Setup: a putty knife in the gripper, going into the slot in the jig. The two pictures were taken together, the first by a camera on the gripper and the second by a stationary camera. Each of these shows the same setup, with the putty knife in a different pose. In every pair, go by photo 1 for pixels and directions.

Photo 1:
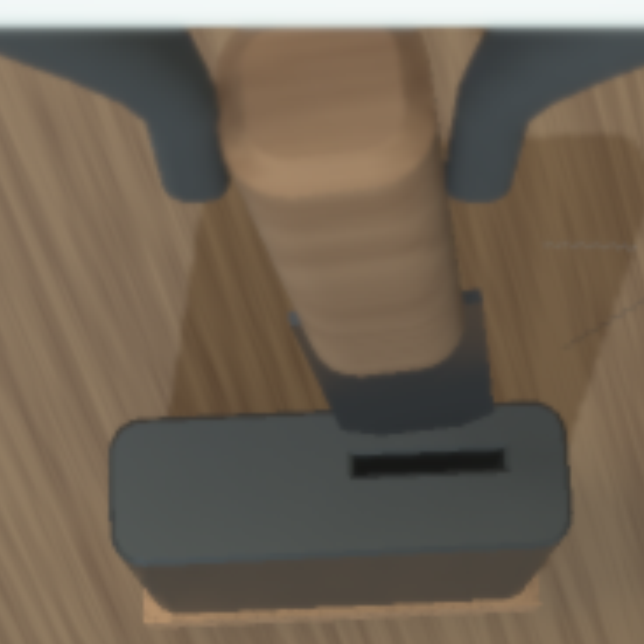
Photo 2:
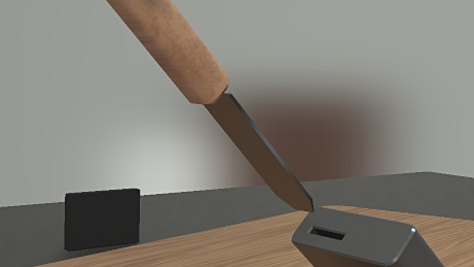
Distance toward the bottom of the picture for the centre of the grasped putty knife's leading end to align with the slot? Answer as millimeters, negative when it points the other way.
1.4

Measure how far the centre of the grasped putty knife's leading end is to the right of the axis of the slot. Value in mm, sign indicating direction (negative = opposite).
-1.7

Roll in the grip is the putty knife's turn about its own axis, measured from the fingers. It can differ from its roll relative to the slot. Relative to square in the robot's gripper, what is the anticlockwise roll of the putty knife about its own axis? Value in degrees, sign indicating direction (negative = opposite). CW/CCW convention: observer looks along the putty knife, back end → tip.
6

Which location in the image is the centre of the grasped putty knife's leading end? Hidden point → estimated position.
(420, 428)

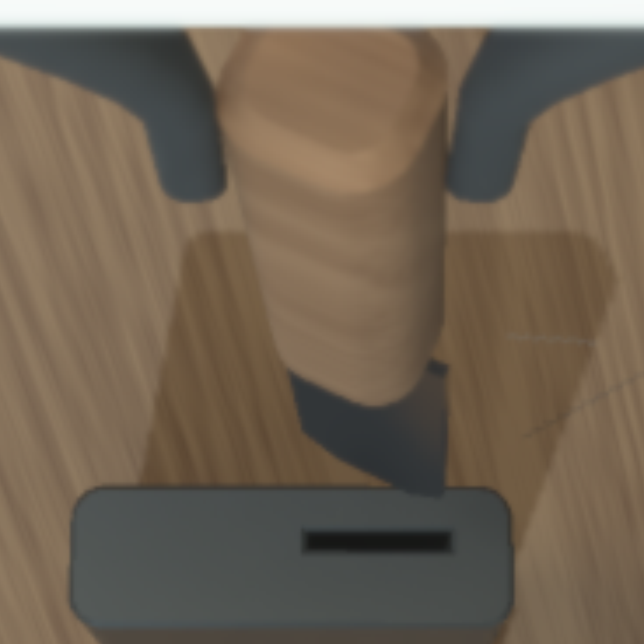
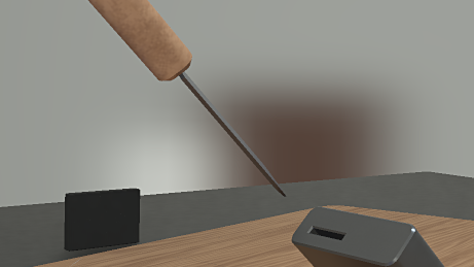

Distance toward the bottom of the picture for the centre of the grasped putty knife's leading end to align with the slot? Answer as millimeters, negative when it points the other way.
3.0

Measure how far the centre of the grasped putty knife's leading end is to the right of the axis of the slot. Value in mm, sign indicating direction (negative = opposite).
-0.9

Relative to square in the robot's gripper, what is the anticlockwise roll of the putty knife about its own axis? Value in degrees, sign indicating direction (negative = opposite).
-26

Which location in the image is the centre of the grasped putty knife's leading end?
(375, 474)

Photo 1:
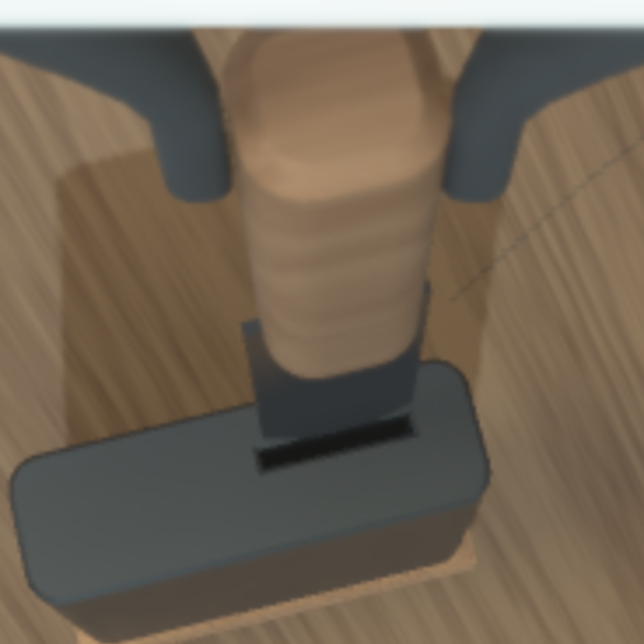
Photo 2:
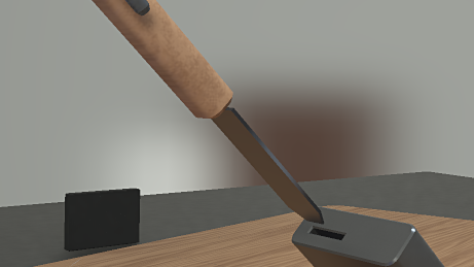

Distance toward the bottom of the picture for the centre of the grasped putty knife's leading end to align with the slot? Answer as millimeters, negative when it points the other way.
0.4

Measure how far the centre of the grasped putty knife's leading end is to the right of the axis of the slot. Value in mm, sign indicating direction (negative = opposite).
0.0

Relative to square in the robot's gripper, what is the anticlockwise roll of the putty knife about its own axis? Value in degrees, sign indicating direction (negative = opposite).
14

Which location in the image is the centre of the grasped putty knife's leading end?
(336, 427)

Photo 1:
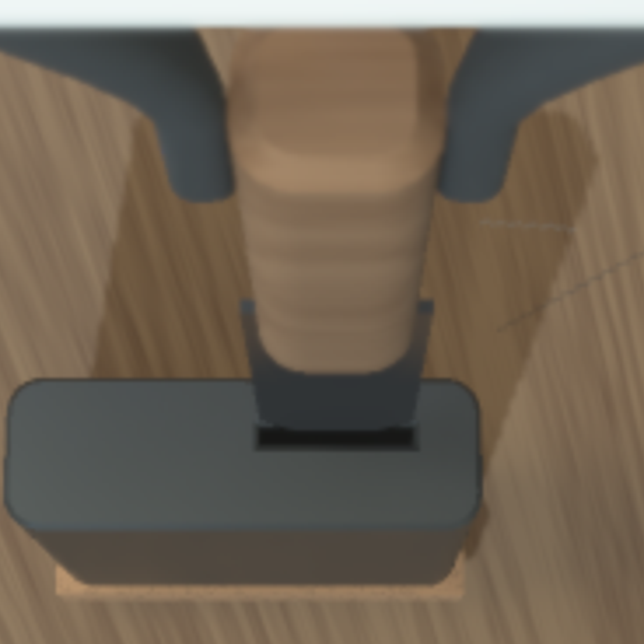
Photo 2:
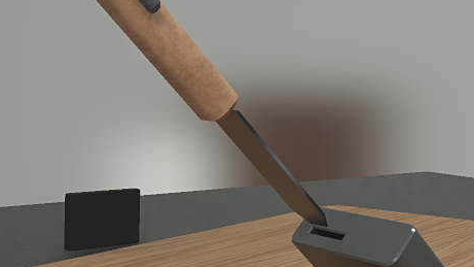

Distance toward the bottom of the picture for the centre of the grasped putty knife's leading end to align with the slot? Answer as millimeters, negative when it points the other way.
0.0

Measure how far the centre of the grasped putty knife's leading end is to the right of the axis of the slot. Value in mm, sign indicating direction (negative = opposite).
0.0

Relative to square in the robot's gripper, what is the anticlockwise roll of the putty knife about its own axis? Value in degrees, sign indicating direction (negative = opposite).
0

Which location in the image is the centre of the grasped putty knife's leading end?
(336, 427)

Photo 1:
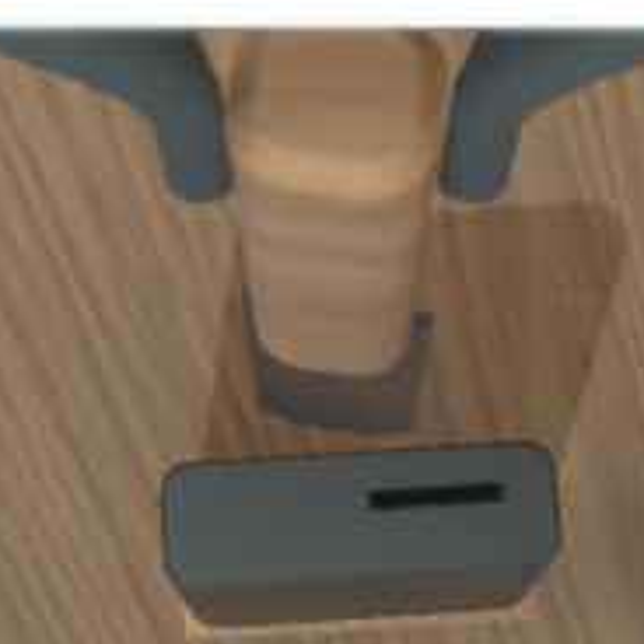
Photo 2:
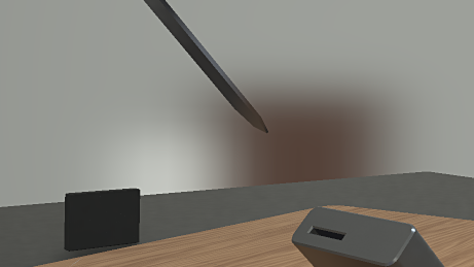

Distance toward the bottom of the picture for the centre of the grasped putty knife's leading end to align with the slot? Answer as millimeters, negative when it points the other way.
-0.9

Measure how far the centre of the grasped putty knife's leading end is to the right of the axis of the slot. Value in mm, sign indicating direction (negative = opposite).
-15.0

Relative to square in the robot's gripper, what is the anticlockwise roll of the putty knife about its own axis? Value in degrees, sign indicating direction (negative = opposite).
-9

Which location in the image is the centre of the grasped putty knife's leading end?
(336, 427)
